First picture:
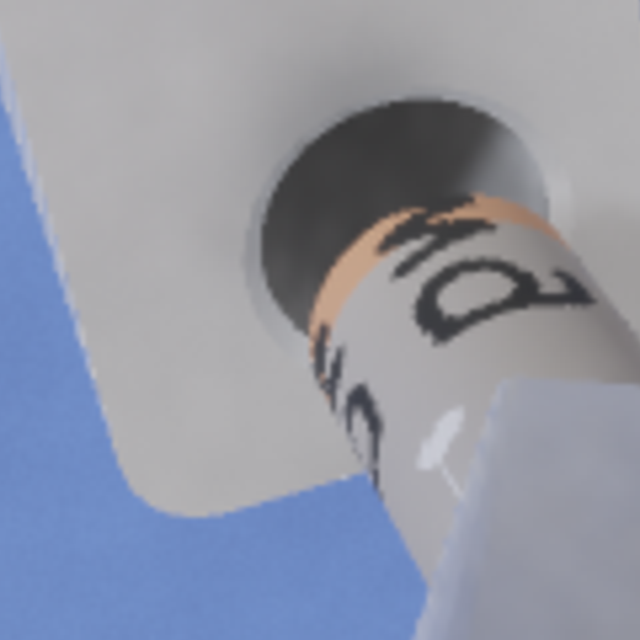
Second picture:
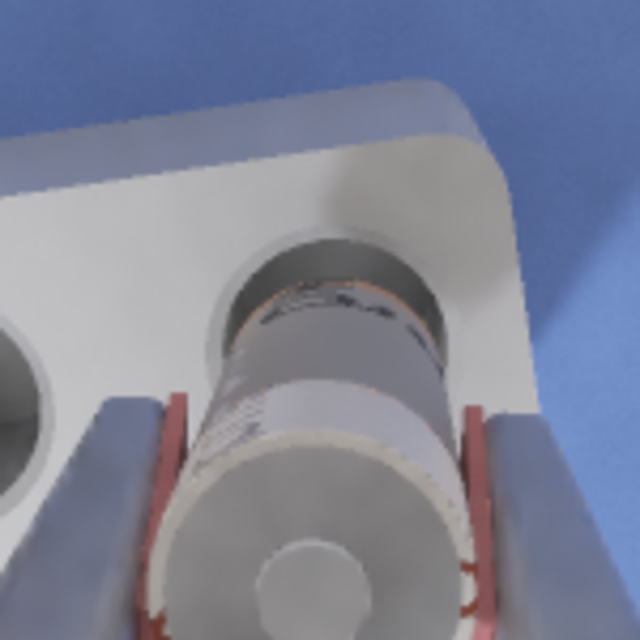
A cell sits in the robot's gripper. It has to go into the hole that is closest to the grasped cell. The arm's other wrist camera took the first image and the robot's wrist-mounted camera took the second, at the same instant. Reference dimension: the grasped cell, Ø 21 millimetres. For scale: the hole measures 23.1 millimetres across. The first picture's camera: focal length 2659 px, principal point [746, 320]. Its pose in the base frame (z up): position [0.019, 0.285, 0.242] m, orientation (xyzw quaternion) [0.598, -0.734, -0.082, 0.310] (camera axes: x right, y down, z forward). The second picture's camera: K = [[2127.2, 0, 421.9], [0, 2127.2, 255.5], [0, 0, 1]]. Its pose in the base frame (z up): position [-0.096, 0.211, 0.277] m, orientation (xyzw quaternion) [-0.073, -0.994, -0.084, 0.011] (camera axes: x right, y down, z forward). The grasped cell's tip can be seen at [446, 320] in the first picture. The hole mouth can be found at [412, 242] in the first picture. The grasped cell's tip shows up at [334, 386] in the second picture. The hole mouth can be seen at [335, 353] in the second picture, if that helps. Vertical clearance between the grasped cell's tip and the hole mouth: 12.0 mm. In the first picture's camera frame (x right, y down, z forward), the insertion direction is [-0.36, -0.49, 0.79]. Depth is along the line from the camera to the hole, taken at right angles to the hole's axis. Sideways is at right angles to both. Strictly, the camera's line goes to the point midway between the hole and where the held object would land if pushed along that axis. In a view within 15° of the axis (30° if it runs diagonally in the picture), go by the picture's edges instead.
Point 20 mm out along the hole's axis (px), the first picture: [485, 374]
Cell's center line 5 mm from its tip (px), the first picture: [468, 353]
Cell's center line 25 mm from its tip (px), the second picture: [328, 441]
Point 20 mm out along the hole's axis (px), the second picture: [333, 399]
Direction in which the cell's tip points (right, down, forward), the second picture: [-0.02, -0.12, 0.99]
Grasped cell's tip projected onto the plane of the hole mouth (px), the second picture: [335, 359]
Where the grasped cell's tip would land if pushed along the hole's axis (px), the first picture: [405, 244]

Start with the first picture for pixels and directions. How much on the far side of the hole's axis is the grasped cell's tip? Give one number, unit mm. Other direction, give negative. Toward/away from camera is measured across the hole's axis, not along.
0

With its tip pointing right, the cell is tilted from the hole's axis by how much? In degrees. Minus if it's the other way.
-2

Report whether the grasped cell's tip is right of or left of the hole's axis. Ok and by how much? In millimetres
1 mm left

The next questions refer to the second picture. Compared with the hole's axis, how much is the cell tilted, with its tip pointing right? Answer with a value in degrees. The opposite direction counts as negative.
+1
